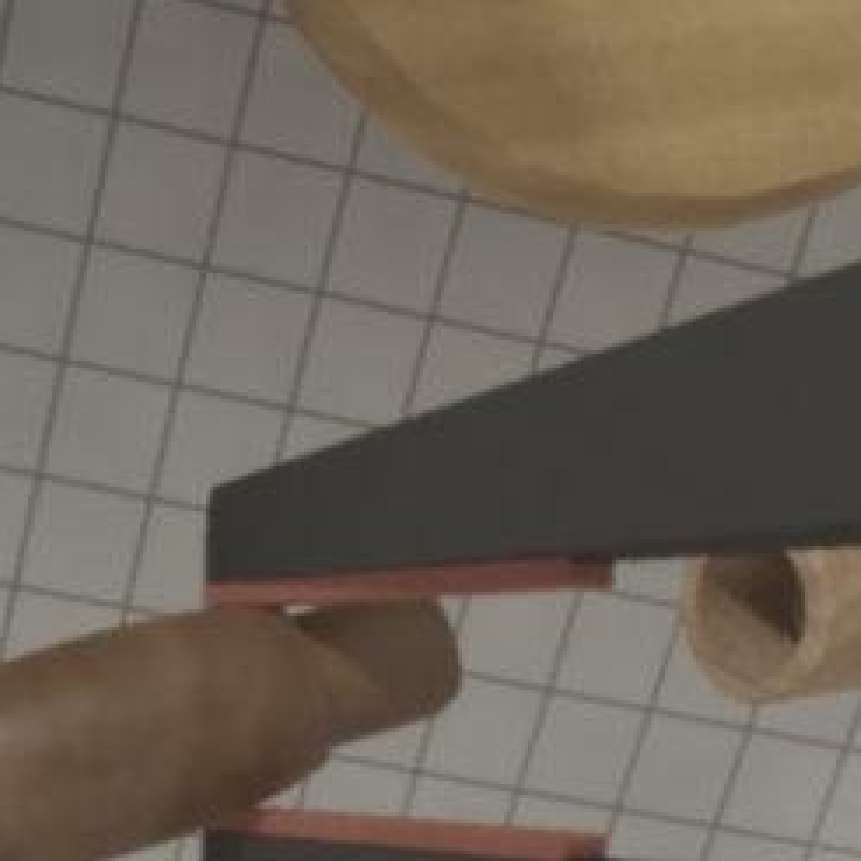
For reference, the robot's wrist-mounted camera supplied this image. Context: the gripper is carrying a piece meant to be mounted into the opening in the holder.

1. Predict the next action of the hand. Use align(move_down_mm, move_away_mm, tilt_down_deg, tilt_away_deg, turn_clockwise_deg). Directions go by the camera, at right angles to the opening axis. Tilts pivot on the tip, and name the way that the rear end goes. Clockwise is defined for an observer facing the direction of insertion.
align(0.4, -2.9, -9, -19, 0)

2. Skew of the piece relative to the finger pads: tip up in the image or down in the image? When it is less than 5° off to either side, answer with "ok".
Up
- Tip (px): (435, 643)
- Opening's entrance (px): (749, 607)
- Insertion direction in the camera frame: [0.85, -0.16, 0.51]
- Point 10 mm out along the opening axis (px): (655, 619)
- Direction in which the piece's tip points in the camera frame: [0.93, -0.30, 0.19]
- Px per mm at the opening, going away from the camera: 9.8
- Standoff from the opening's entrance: 28.7 mm
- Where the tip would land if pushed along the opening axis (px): (720, 606)
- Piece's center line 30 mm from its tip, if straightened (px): (74, 691)
